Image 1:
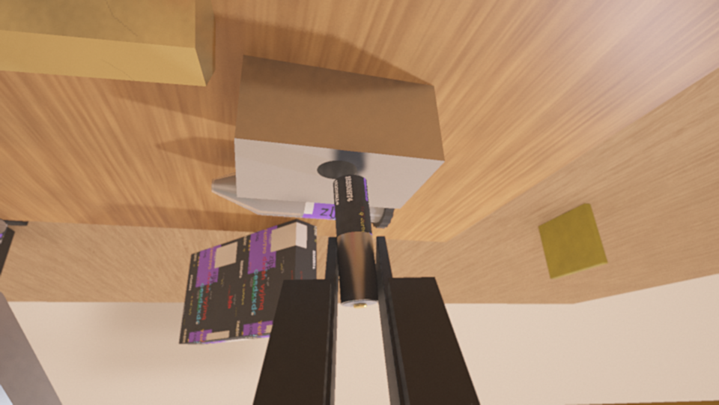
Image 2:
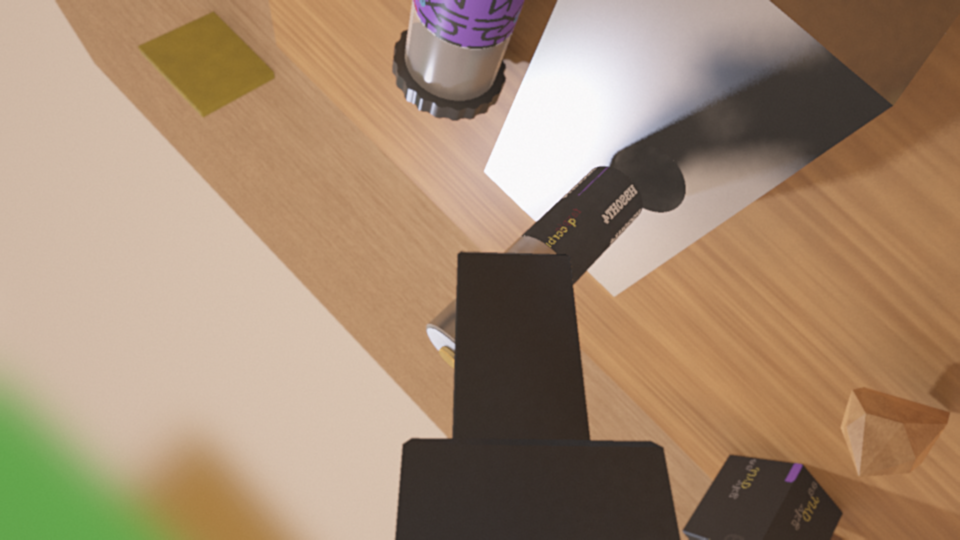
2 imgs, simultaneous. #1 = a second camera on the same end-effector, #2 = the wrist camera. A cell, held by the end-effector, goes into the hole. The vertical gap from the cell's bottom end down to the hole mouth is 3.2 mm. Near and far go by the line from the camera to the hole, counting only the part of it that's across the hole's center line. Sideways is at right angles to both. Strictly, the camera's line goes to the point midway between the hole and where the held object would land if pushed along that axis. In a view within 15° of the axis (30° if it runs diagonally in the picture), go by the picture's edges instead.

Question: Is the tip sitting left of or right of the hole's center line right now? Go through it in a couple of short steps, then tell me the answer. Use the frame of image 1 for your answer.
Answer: Tip at (349, 182), hole at (336, 170)
Gap along the axis ≈ 3.2 mm
Pushed straight in, it lands at (349, 175)
Its miss has a component of 12.6 px right
Scale that way ≈ 2.41 px/mm
Offset = 12.6 / 2.41 = 5.2 mm
Answer: right
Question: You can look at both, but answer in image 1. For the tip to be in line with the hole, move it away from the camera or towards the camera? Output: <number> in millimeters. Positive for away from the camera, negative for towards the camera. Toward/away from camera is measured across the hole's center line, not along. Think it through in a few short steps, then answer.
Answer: Image 1: tip at (349, 182), hole at (336, 170)
Image 2: tip at (614, 192), hole at (648, 179)
Let g be the gap along the axis, d the offset away from image 1's camera, and s the offset to the right in image 1
s ≈ 5.2 mm
In image 1 it looks 4.9 mm out along the axis: 0.88 g + 0.47 d - 0.01 s = 4.9
In image 2 it looks -3.2 mm across the axis (right is positive): -0.97 d + 0.24 s = -3.2
Solving: g = 3.2 mm, d = 4.6 mm
Answer: -4.6
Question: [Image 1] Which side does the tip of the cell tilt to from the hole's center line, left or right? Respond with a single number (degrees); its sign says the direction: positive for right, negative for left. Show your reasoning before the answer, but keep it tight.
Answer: Tip at (349, 182)
50 mm back along its center line: (359, 303)
If it were straight, that would be at (353, 304)
The difference has a component of 6.2 px right
At about 2.72 px/mm, that's 6.2 / 2.72 = 2.3 mm
Its tail end leans asin(2.3 / 50) = 3° that way, so its tip points left
Answer: -3
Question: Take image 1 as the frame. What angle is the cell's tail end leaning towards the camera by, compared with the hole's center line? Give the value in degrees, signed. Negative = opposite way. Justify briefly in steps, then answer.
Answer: If it were straight, the cell would be seen about 64° from end-on
It's seen about 64° from end-on
Its tail end leans 64 - 64 = 0°
Answer: 0
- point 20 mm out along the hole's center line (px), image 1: (337, 215)
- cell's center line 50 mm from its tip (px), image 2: (452, 355)
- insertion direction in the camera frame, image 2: [0.67, -0.61, 0.41]
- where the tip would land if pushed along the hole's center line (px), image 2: (622, 184)
